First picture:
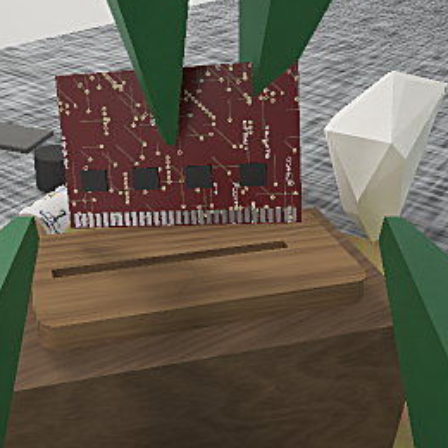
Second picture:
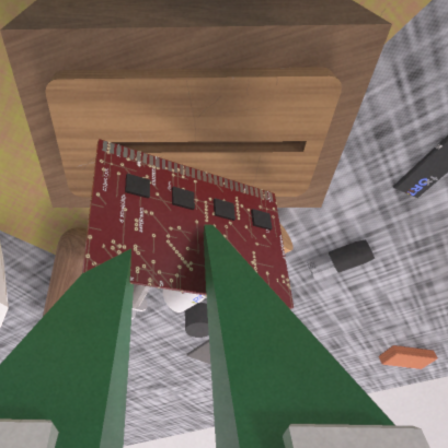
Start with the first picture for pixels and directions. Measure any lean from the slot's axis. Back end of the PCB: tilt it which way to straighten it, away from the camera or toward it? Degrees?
Toward the camera, 17°
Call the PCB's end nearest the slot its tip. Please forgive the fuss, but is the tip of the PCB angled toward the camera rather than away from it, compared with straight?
Yes
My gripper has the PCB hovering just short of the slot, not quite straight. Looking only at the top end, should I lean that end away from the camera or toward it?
Toward the camera.
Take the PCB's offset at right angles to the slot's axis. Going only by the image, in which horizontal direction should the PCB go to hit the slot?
Leftward
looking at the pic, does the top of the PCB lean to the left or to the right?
left
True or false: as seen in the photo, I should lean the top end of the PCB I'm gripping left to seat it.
False
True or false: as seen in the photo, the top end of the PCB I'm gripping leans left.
True
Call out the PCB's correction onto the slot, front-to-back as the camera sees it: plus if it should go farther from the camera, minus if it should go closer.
-4.2 mm
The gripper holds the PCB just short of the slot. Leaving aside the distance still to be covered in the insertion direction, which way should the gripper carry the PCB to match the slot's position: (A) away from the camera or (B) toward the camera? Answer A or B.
B
